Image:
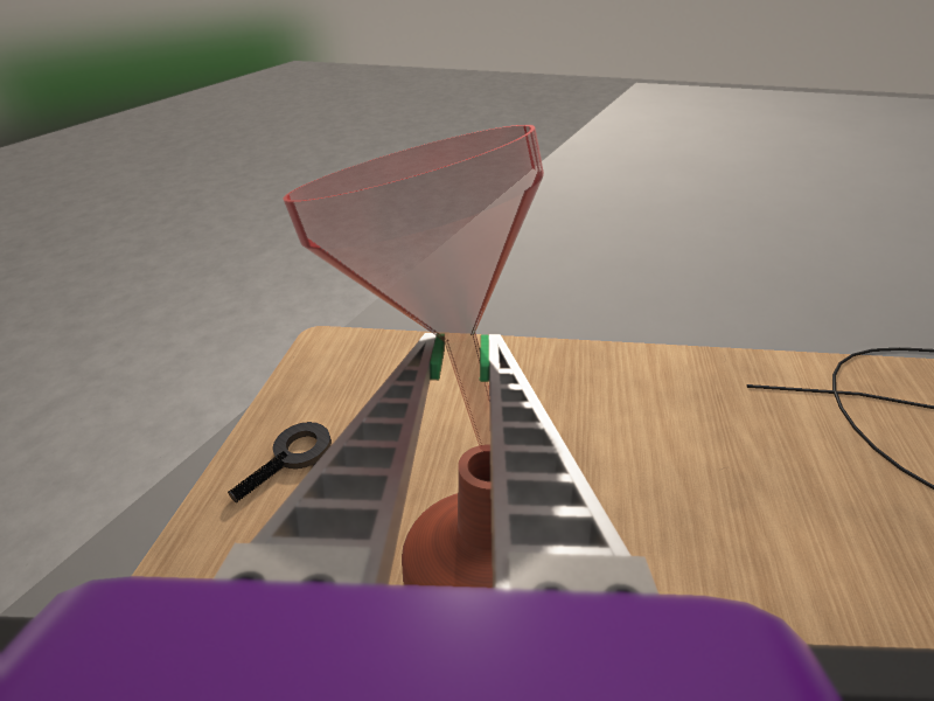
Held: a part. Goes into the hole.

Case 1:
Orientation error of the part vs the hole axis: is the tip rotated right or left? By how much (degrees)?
right, 16°
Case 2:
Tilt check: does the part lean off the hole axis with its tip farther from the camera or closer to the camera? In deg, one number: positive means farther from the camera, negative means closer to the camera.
-5
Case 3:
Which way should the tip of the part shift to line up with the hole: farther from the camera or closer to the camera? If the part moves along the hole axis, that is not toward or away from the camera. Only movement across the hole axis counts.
farther
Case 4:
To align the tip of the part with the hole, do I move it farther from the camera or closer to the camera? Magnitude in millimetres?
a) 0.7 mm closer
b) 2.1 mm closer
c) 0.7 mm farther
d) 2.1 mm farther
d
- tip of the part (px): (491, 444)
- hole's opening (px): (489, 465)
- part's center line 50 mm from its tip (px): (444, 284)
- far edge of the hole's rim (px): (490, 450)
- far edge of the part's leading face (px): (491, 437)
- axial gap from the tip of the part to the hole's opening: 10.3 mm
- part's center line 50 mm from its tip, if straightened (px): (498, 285)
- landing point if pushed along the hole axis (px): (489, 470)
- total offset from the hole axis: 2.1 mm
